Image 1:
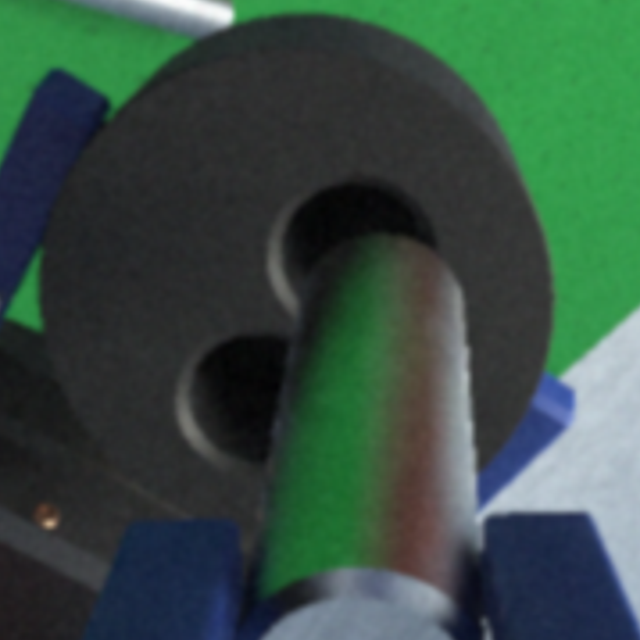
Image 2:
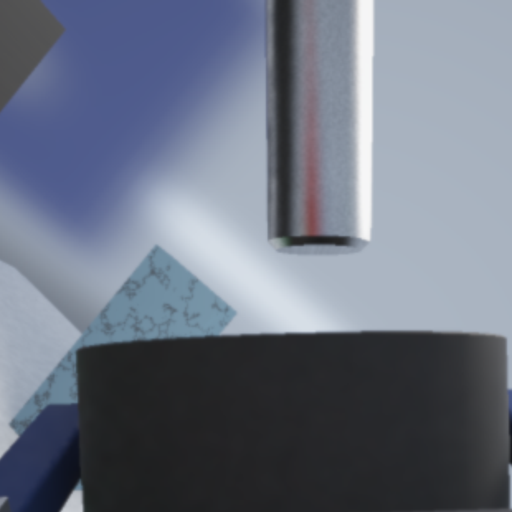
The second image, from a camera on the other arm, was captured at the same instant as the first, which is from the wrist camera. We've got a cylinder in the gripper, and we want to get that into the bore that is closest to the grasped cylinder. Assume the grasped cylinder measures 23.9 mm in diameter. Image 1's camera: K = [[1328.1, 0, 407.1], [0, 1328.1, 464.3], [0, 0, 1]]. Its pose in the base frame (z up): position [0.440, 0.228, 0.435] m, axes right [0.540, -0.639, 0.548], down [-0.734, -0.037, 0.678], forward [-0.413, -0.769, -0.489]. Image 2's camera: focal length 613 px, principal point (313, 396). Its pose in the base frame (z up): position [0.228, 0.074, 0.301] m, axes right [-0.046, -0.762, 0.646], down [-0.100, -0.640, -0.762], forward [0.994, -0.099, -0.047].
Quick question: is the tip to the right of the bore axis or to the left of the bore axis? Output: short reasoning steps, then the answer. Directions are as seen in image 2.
Tip at (318, 250), bore at (304, 349)
Gap along the axis ≈ 22.9 mm
Pushed straight in, it lands at (321, 349)
Its miss has a component of 17.1 px to the right
Scale that way ≈ 4.3 px/mm
Offset = 17.1 / 4.3 = 4.0 mm
Answer: Right

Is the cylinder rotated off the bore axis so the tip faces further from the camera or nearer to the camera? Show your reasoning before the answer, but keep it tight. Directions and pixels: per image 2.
Tip at (318, 250)
50 mm back along its center line: (318, 22)
If it were straight, that would be at (312, 32)
The difference has a component of 10.9 px nearer to the camera
At about 2.5 px/mm, that's 10.9 / 2.5 = 4.4 mm
Its back end leans asin(4.4 / 50) = 5° that way, so its tip points further from the camera
Answer: Further

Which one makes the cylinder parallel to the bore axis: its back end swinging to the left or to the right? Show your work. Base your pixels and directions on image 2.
Tip at (318, 250)
50 mm back along its center line: (318, 22)
If it were straight, that would be at (312, 32)
The difference has a component of 6.6 px to the right
At about 4.4 px/mm, that's 6.6 / 4.4 = 1.5 mm
Its back end leans asin(1.5 / 50) = 2° that way, so its tip points to the left
Answer: Left

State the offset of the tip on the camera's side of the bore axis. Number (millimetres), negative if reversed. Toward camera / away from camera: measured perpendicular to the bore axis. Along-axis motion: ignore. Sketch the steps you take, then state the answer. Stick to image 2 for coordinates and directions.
Image 2: tip at (318, 250), bore at (304, 349)
Image 1: tip at (381, 306), bore at (353, 259)
Let g be the gap along the axis, d the offset away from image 2's camera, and s the offset to the right in image 2
s ≈ 4.0 mm
In image 2 it looks 22.8 mm out along the axis: 1.0 g - 0.04 d = 22.8
In image 1 it looks 6.6 mm out along the axis: 0.29 g - 0.82 d + 0.49 s = 6.6
Solving: g = 22.9 mm, d = 2.4 mm
Answer: -2.4
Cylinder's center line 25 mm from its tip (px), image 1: (376, 384)
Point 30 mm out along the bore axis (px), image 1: (349, 319)
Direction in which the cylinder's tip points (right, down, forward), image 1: [0.01, -0.51, 0.86]
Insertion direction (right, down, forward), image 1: [-0.02, -0.43, 0.90]
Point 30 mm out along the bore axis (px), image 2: (300, 218)
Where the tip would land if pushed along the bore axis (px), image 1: (381, 261)

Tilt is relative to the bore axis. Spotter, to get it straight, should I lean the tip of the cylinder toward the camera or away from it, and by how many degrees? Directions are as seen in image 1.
Away from the camera, 5°

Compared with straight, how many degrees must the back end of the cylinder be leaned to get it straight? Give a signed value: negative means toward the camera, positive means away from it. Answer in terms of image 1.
-5°
